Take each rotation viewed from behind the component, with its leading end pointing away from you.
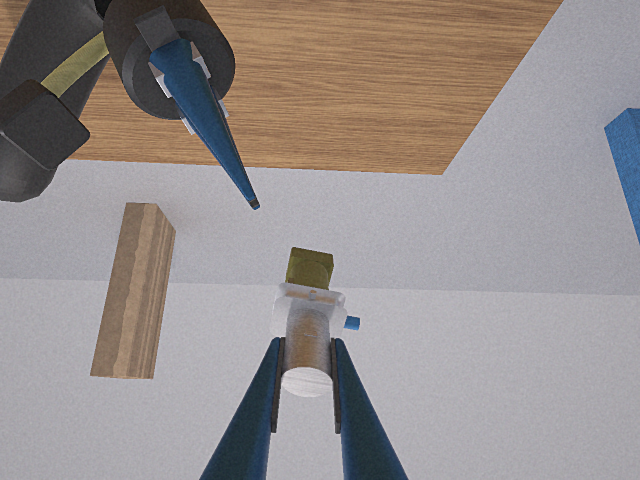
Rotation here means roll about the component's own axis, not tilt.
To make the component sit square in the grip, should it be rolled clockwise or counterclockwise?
counterclockwise
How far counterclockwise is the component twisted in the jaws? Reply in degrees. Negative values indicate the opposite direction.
-11
